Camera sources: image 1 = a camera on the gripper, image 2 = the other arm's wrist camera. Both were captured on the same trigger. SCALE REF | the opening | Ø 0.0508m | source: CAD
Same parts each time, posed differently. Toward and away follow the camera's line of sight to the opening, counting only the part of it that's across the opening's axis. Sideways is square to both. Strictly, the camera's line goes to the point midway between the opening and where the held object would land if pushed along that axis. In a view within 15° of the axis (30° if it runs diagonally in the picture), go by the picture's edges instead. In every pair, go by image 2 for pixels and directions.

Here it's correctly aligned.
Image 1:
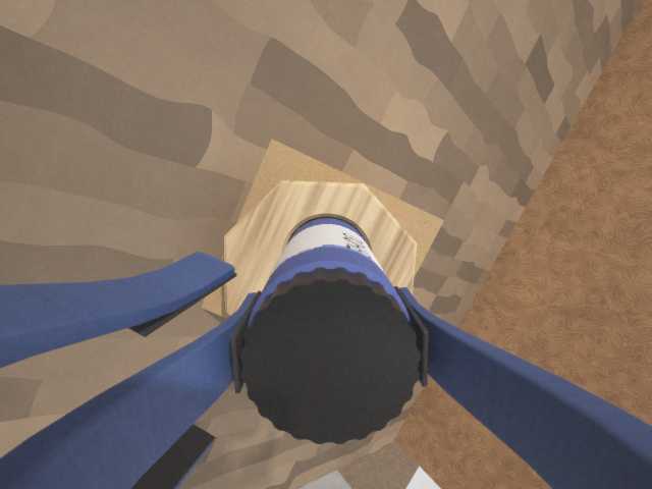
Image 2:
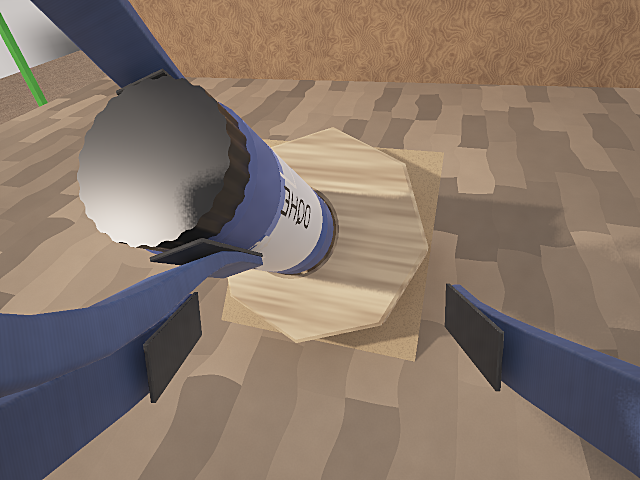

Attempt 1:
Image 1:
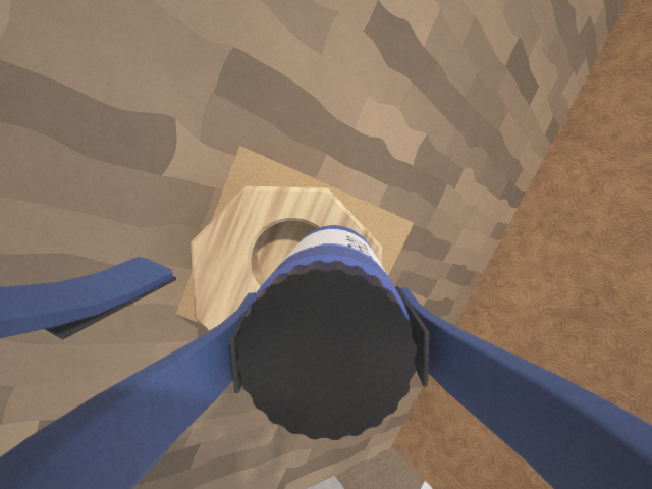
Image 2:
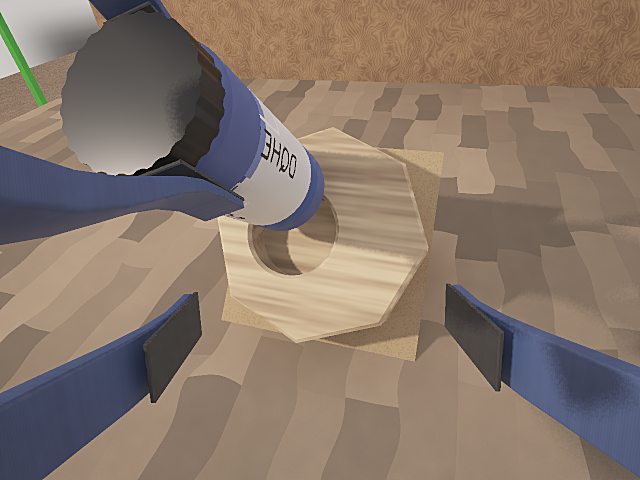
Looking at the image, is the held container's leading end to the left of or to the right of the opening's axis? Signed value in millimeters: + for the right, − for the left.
-4.4
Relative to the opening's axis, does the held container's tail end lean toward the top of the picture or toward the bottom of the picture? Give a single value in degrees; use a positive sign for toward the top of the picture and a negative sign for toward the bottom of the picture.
-2
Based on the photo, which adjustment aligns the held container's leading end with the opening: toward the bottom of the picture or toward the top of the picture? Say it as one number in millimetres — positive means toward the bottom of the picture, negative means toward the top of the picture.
24.3
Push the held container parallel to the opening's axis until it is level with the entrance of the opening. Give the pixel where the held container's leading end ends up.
[284, 189]
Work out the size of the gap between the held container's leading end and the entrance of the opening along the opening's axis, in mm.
2.0 mm

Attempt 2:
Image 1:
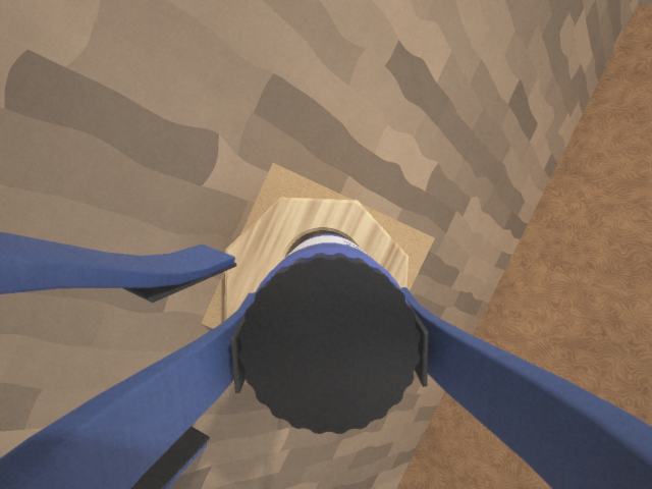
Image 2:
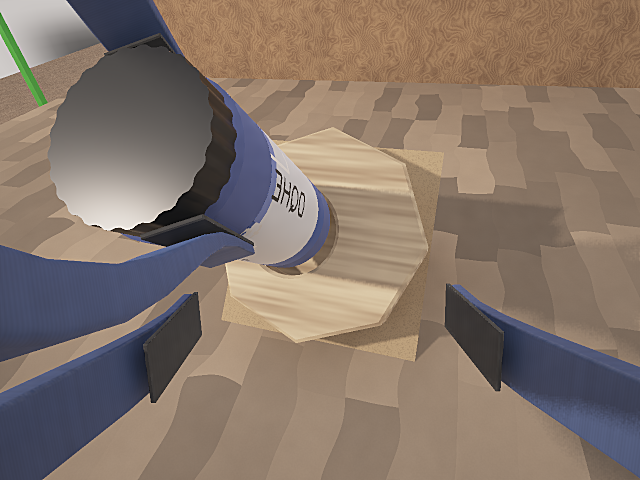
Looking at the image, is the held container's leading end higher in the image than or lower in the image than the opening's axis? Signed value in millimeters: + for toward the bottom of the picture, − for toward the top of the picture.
-2.7
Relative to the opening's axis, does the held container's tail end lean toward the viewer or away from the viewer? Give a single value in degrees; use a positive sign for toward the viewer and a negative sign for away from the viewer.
0
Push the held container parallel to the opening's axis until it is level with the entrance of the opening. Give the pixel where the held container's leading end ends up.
[292, 225]
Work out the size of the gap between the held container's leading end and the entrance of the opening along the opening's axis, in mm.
10.1 mm

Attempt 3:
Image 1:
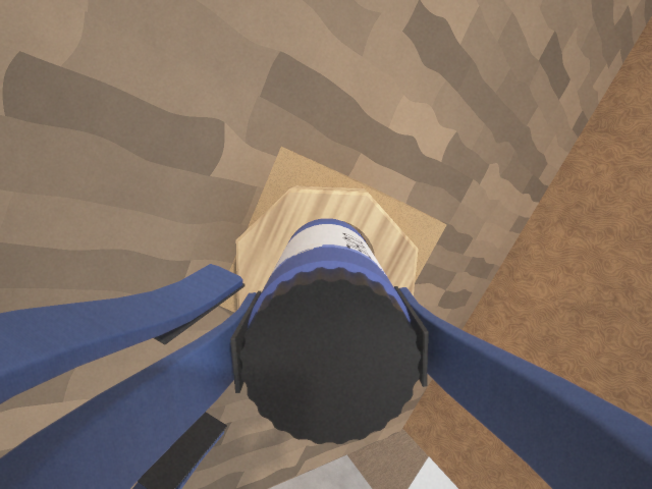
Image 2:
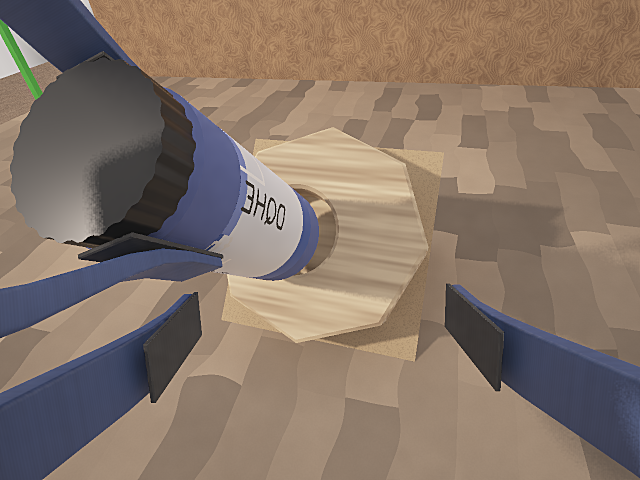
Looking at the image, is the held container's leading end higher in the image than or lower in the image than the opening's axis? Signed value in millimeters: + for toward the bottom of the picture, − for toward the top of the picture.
5.7
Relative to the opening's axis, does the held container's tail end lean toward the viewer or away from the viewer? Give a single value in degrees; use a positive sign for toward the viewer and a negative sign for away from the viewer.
-3
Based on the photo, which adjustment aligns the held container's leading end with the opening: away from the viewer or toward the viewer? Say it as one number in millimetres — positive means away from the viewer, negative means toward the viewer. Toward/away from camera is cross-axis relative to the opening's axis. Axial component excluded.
-2.4
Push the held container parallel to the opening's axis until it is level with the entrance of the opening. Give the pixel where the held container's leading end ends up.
[284, 238]
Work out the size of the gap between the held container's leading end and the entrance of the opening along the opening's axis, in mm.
12.7 mm

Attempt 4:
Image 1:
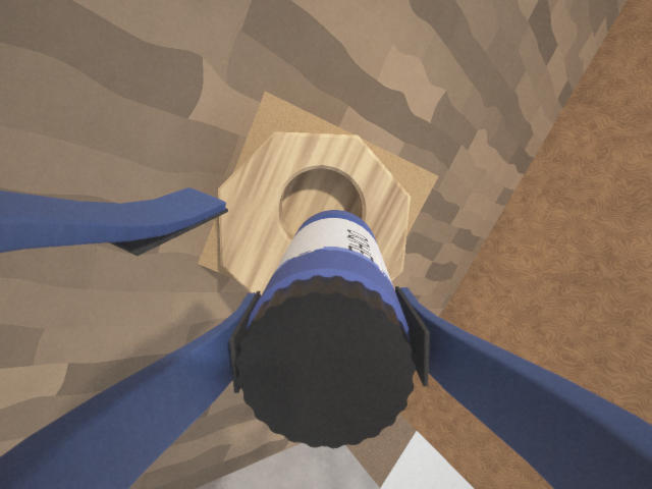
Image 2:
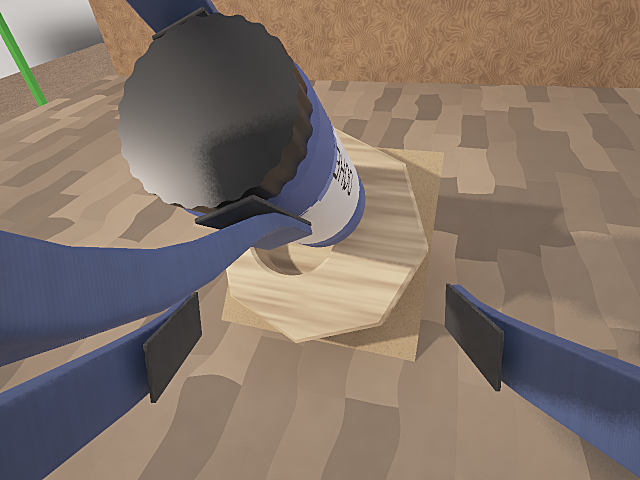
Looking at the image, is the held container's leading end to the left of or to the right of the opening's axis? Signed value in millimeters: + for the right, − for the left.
18.9
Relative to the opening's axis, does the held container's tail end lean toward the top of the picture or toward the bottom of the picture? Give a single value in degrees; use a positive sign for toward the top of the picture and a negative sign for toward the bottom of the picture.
-3
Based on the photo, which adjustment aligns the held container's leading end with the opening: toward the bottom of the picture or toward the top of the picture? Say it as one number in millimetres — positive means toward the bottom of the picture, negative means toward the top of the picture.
13.5
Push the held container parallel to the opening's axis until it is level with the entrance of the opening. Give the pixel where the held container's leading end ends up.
[323, 205]
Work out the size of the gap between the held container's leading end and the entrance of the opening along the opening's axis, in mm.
9.5 mm

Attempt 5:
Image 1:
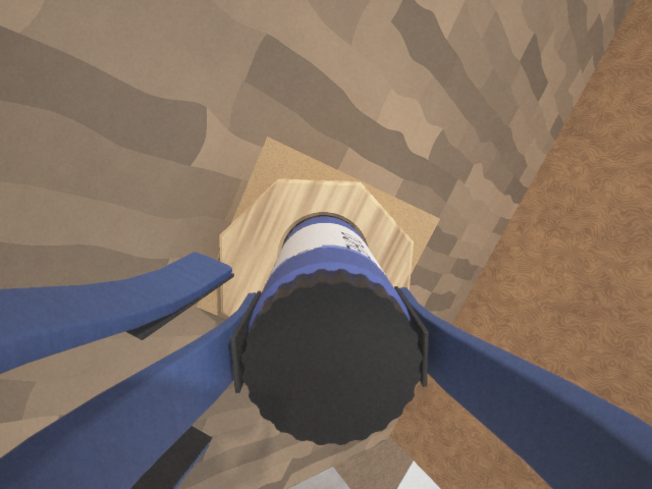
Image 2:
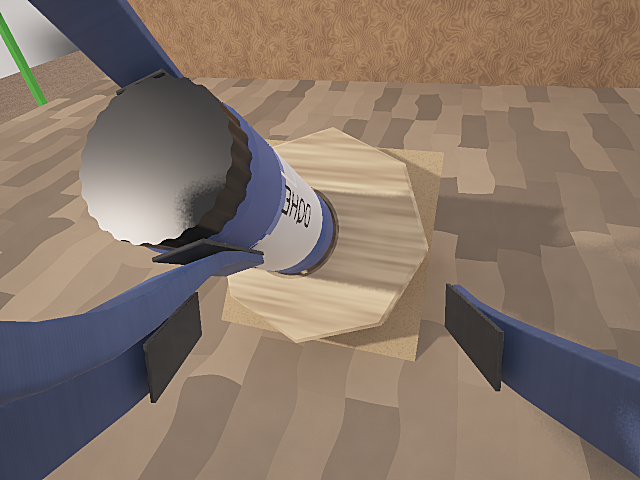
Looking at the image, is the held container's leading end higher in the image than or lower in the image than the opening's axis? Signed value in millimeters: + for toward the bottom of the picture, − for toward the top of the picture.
-0.2
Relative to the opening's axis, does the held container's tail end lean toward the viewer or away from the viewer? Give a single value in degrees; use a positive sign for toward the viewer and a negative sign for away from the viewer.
0
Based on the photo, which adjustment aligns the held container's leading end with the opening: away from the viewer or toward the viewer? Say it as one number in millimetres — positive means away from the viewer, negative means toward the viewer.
-0.5
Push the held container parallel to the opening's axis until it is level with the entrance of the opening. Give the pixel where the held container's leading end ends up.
[291, 229]
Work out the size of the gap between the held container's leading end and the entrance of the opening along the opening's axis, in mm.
0.3 mm
